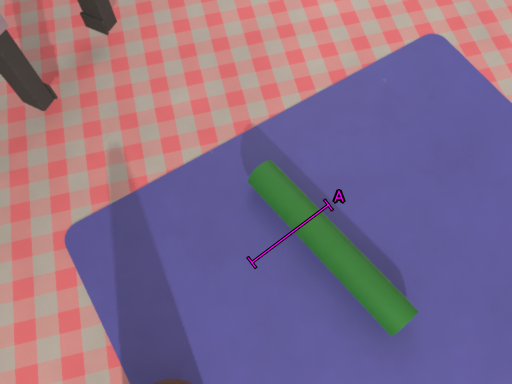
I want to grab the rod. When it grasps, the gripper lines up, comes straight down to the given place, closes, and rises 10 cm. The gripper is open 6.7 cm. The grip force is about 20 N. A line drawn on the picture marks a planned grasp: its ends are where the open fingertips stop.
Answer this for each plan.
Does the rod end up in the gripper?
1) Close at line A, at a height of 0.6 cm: Yes.
